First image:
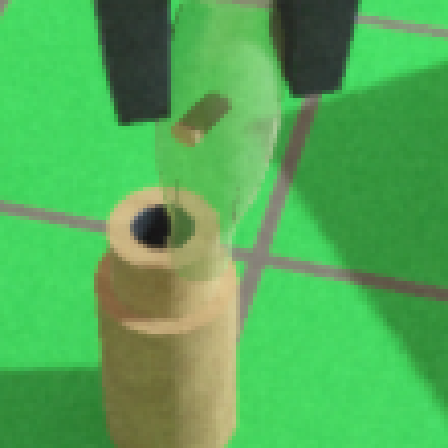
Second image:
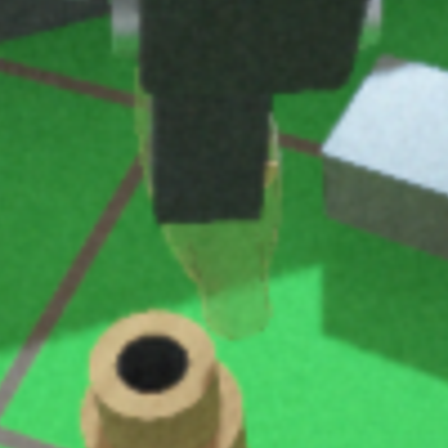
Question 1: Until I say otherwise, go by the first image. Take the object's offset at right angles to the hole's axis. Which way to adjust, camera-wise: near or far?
Far.

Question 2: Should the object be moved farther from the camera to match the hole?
Yes

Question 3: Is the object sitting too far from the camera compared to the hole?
No

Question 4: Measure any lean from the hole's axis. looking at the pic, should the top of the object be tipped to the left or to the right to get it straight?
left

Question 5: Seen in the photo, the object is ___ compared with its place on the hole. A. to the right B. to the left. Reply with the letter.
A

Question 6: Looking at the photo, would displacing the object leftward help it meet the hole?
Yes

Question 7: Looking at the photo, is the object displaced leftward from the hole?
No

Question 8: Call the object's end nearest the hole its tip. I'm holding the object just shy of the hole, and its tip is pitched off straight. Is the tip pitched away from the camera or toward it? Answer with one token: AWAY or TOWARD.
TOWARD

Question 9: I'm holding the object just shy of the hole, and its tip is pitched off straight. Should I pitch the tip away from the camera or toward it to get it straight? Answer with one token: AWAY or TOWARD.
AWAY

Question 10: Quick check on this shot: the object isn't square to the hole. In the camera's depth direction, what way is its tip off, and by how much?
Toward the camera, 3°
